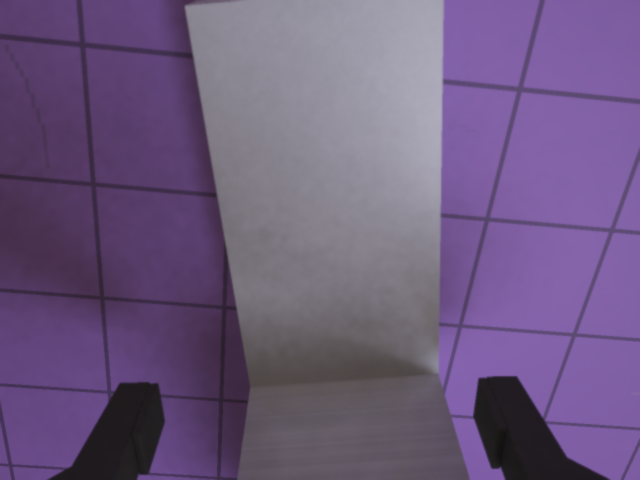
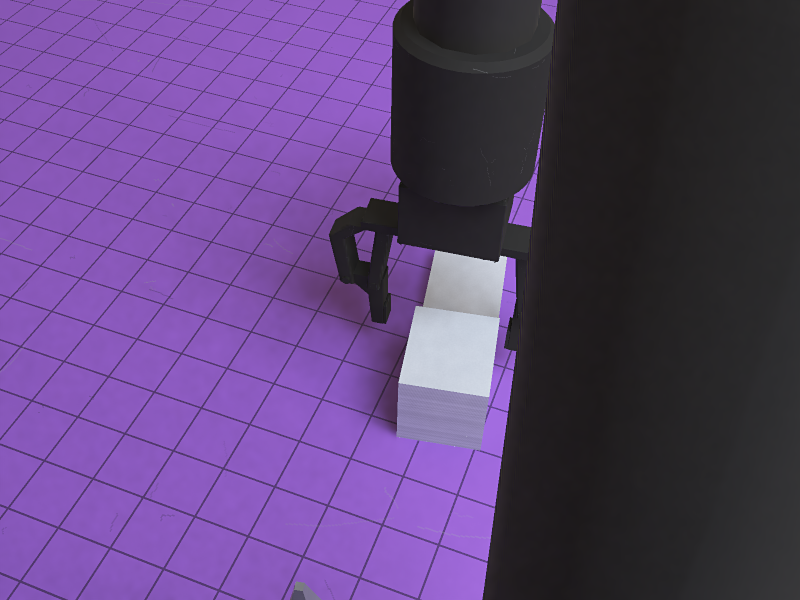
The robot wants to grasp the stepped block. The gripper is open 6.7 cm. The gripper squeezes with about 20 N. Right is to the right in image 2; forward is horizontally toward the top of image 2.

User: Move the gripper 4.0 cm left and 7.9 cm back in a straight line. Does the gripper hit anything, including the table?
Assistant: Yes.
